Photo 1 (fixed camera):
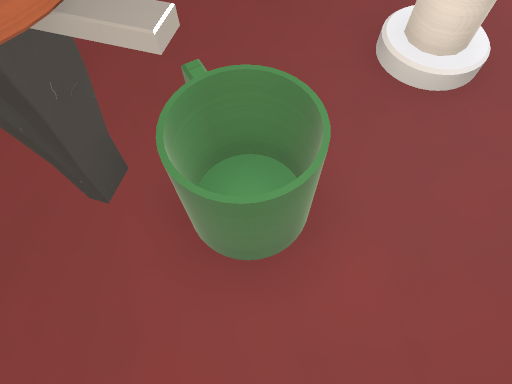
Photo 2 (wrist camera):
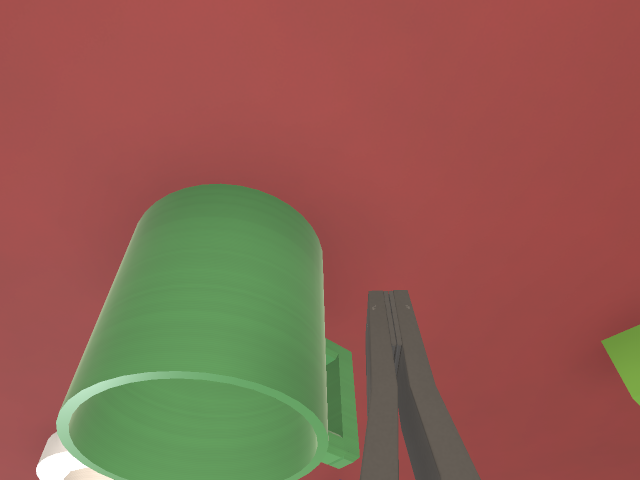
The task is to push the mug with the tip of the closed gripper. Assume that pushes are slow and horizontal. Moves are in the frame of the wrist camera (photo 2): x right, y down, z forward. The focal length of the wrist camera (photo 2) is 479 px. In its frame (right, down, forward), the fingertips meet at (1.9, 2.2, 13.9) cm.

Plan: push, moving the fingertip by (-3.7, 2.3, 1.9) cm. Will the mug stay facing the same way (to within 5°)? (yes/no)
yes

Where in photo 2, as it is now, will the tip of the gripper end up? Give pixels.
(264, 374)

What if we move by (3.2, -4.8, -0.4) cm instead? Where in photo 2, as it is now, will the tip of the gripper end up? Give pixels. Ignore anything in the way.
(498, 148)

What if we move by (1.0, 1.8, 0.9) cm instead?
(412, 368)

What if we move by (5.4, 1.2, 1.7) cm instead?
(543, 345)

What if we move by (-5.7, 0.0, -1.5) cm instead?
(171, 324)

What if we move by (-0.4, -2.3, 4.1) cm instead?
(360, 236)

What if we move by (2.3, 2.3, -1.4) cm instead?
(480, 410)

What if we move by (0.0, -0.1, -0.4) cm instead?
(387, 312)
